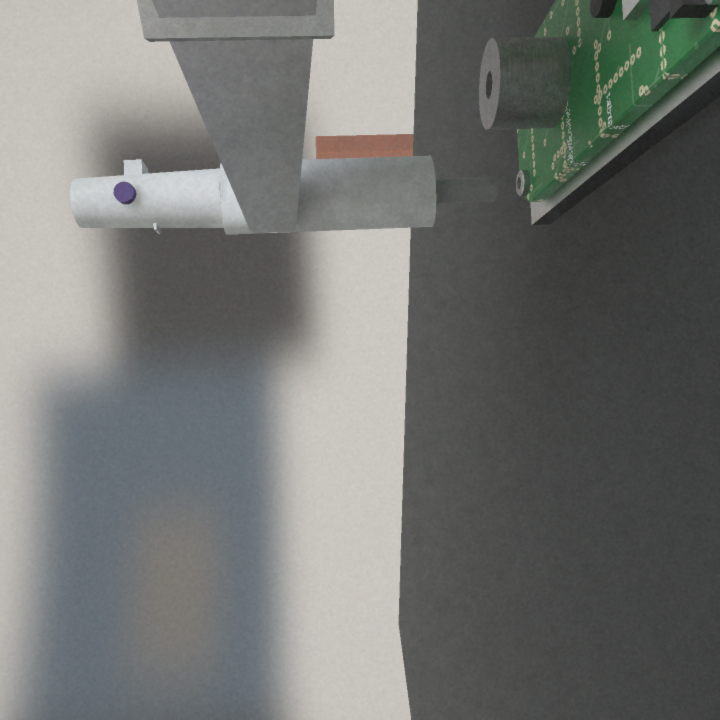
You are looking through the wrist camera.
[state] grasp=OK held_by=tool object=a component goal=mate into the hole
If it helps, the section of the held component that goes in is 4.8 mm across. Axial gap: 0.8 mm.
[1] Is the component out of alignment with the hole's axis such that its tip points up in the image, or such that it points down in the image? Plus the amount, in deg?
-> 0°
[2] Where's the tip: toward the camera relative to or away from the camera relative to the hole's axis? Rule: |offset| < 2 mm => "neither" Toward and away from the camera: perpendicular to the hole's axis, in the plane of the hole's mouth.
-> toward
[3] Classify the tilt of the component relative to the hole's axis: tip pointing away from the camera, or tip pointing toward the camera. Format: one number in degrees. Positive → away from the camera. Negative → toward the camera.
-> +1
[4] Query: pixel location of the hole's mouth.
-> (488, 85)
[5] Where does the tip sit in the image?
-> (495, 189)
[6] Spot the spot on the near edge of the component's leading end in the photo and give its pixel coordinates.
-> (498, 190)
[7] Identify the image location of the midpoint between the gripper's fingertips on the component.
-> (275, 209)
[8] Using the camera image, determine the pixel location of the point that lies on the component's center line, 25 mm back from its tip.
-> (374, 193)
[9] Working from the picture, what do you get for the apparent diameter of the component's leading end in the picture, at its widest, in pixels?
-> 24
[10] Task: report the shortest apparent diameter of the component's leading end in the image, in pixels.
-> 7
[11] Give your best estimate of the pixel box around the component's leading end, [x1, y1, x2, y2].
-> [491, 177, 498, 201]
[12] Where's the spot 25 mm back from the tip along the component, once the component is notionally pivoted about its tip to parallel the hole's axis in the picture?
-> (374, 192)
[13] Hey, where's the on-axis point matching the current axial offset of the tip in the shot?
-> (485, 85)
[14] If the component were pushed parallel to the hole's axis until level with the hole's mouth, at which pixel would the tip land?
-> (499, 189)
